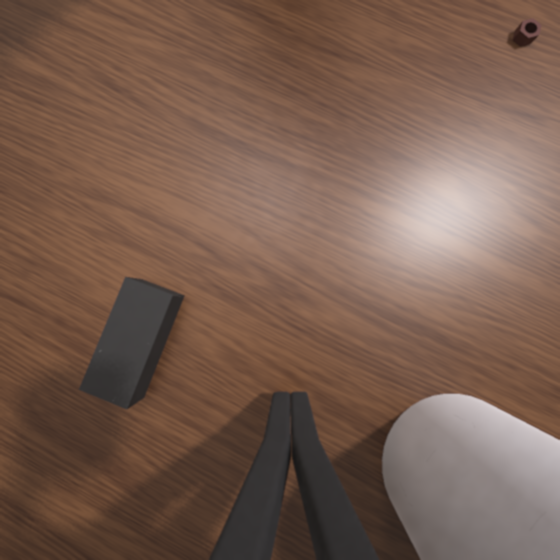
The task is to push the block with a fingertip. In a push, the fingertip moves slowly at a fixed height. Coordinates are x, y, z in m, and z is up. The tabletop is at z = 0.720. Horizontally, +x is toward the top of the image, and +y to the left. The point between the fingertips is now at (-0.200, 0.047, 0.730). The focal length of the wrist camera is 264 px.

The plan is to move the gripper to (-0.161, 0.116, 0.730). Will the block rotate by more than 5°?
Yes

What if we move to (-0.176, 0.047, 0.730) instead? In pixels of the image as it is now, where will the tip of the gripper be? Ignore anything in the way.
(290, 351)
